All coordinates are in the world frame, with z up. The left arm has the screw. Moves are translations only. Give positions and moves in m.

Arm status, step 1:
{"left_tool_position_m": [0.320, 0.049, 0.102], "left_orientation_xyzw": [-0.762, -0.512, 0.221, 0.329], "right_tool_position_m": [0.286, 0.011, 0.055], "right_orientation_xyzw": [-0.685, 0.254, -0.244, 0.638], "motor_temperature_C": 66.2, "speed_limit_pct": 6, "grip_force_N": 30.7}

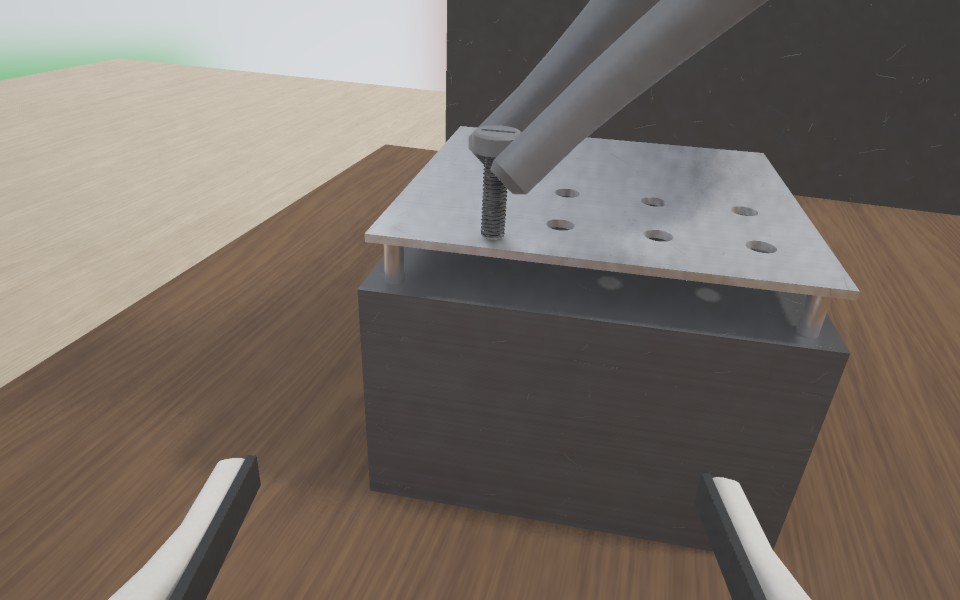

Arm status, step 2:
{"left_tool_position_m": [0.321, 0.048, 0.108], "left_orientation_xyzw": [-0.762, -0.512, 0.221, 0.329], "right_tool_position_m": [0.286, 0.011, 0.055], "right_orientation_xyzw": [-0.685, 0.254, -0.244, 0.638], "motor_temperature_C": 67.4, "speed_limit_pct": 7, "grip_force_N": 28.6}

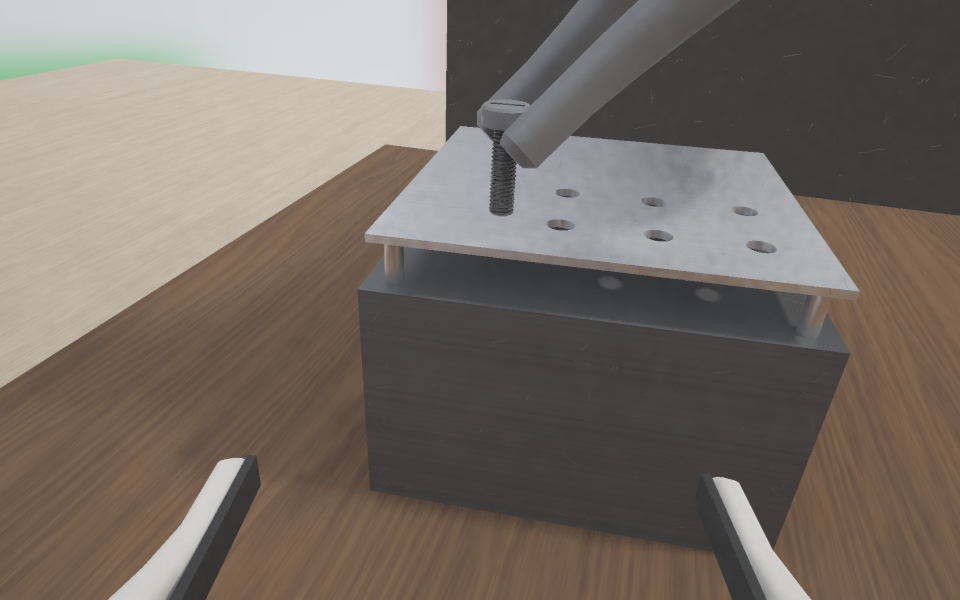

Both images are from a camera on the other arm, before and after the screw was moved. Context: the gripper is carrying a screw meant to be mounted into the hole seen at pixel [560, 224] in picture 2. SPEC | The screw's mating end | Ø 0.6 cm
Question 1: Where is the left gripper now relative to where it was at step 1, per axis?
[0.001, -0.001, 0.006]
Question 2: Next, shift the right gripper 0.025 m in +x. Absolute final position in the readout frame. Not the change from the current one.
[0.311, 0.011, 0.055]
